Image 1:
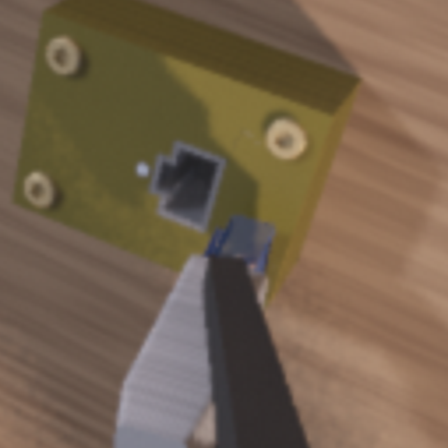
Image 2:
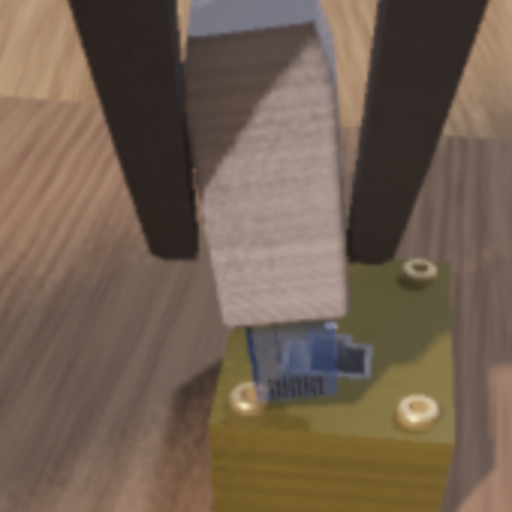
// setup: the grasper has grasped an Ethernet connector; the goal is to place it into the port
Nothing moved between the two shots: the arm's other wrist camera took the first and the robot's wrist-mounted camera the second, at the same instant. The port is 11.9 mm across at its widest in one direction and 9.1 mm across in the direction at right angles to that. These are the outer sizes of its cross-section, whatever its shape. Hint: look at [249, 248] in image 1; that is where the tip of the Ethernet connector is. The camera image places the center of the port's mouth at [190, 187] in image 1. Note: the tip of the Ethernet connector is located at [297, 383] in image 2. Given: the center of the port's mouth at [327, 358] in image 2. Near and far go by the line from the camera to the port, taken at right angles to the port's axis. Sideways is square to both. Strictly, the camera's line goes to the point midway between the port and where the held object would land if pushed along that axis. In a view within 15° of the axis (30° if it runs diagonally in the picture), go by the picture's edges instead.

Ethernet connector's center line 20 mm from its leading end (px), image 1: [213, 325]
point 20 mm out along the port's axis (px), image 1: [142, 238]
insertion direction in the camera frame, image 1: [0.43, -0.47, 0.78]
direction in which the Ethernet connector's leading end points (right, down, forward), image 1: [0.36, -0.60, 0.72]
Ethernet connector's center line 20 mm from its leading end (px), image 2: [282, 262]
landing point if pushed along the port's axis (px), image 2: [296, 408]
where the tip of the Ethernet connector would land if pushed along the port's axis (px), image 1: [257, 236]

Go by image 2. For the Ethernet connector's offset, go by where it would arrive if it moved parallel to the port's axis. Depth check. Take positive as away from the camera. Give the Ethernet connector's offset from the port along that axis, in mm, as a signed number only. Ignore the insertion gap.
-12.8

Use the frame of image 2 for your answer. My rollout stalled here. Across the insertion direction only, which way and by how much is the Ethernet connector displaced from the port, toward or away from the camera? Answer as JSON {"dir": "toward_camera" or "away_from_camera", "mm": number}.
{"dir": "toward_camera", "mm": 12.8}

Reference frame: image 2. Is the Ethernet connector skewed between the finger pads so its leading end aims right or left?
right

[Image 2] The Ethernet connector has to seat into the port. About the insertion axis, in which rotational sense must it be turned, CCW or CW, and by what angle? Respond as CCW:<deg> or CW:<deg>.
CW:5

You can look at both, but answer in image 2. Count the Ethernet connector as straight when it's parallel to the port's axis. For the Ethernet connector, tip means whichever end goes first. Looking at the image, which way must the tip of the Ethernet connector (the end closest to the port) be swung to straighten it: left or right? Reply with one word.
left

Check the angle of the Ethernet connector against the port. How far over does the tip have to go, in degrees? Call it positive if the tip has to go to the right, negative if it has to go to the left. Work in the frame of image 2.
-7°

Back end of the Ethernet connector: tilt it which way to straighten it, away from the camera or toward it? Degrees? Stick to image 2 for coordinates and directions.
Away from the camera, 5°

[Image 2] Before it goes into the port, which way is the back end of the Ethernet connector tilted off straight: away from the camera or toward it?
The back end is tilted 5° toward the camera.

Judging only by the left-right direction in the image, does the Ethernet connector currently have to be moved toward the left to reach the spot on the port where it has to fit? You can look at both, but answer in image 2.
No

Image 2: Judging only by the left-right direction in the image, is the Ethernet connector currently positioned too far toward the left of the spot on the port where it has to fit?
Yes

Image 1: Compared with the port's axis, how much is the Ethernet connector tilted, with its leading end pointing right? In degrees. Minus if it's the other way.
-8

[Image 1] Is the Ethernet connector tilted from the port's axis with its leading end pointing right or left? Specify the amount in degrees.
8° left

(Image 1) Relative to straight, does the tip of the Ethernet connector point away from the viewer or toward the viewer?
toward
